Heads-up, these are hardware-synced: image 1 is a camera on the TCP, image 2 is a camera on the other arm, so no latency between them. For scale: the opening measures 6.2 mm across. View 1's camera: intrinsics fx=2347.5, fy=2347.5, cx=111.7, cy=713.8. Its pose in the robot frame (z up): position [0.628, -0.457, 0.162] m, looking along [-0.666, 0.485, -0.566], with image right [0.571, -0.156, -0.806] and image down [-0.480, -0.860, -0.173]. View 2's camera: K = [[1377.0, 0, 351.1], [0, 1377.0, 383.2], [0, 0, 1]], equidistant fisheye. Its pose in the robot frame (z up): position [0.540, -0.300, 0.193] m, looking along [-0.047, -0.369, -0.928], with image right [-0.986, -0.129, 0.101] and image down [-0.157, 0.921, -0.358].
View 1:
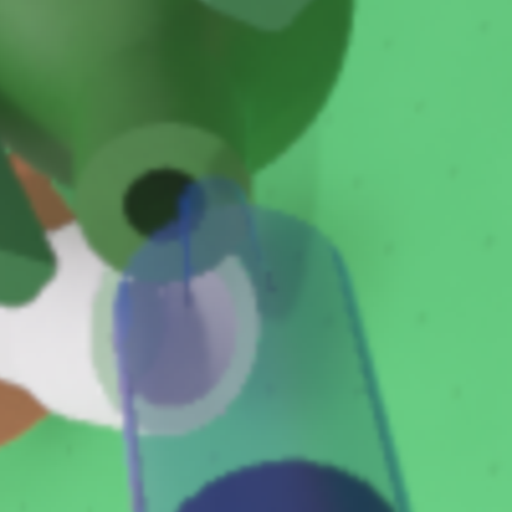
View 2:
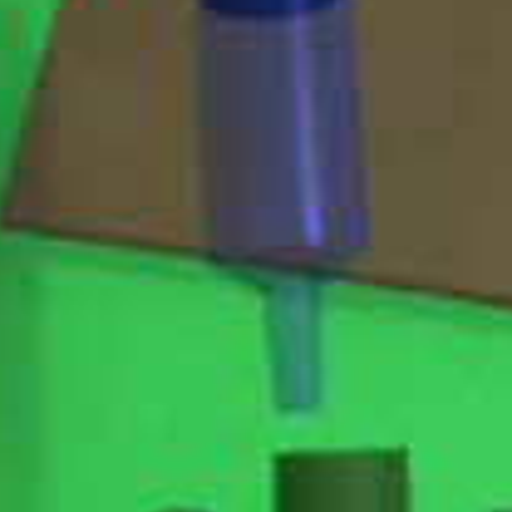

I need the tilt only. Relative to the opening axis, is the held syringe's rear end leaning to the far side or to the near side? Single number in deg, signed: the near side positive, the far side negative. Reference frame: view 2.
-0.6
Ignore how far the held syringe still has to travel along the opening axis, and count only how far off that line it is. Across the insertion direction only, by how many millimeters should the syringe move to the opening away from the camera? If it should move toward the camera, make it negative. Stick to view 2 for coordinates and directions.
-1.2 mm
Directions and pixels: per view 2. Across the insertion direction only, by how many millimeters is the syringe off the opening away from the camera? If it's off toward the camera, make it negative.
+1.2 mm
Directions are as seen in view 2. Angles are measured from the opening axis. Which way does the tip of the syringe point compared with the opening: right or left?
Right
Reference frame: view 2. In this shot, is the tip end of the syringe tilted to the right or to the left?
It's tilted to the right.
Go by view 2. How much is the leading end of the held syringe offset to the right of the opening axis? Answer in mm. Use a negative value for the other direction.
-3.8
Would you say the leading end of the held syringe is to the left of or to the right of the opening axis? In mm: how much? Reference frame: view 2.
3.8 mm left
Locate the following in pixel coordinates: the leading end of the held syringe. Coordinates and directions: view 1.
(213, 205)
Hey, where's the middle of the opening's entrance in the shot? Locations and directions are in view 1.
(164, 205)
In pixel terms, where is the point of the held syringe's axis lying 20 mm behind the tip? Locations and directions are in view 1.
(241, 355)
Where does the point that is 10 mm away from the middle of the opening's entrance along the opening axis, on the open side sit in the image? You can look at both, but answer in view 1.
(170, 278)
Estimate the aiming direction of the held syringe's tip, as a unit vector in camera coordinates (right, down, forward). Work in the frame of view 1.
[-0.06, -0.65, 0.76]
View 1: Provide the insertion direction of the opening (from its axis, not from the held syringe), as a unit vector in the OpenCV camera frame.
[-0.02, -0.67, 0.74]
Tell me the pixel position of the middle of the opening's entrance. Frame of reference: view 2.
(340, 451)
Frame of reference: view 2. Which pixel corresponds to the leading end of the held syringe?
(299, 410)
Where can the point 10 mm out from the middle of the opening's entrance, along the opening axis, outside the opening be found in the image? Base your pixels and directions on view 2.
(337, 347)
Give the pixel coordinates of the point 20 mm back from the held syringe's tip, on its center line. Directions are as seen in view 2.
(285, 209)
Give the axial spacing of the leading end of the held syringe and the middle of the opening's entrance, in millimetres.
4.1
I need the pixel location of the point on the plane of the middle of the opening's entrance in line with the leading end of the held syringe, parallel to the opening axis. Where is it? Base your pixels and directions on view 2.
(300, 452)
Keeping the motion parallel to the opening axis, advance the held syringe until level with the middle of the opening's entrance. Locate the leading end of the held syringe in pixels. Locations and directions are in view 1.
(210, 176)
